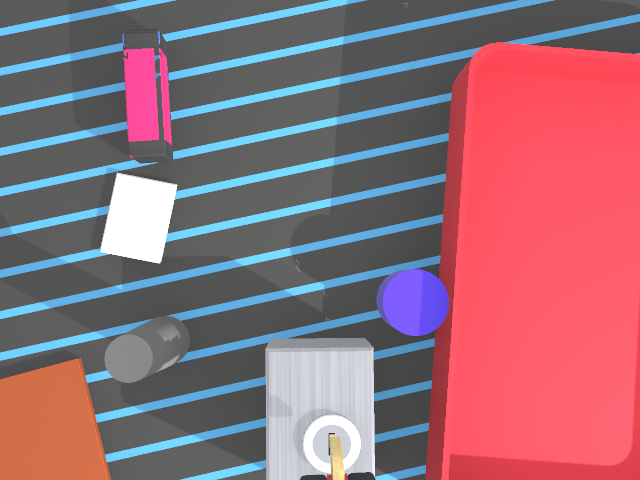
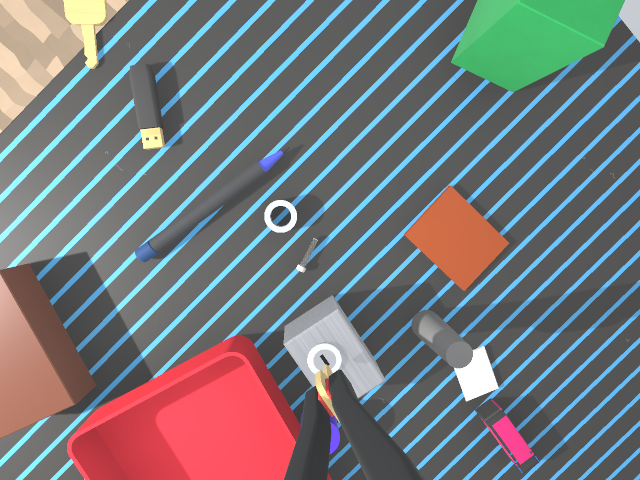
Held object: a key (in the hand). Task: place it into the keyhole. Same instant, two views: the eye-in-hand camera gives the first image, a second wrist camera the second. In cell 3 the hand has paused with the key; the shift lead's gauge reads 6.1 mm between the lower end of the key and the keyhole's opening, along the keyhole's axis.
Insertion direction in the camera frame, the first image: [-0.02, 0.05, 1.00]
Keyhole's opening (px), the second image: [324, 360]
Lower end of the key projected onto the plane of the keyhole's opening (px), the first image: [331, 436]
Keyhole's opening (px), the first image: [331, 444]
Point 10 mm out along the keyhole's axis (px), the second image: [326, 367]
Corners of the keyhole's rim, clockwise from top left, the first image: [328, 432], [334, 432], [334, 455], [328, 455]
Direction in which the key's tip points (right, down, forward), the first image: [-0.02, -0.03, 1.00]

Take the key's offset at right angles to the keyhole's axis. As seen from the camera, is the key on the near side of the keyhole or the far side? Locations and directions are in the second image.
far

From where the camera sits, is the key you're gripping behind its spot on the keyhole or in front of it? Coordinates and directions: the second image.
Behind
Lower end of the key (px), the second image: [328, 368]
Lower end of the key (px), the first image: [332, 440]
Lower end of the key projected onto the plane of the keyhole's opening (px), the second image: [327, 364]

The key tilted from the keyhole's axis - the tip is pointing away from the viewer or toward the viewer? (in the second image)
Away
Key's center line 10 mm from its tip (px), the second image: [329, 375]
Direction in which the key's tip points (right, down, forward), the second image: [-0.02, -0.03, 1.00]
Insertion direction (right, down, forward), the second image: [-0.06, -0.10, 0.99]
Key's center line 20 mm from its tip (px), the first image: [334, 463]

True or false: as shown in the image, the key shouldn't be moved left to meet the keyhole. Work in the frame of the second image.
False
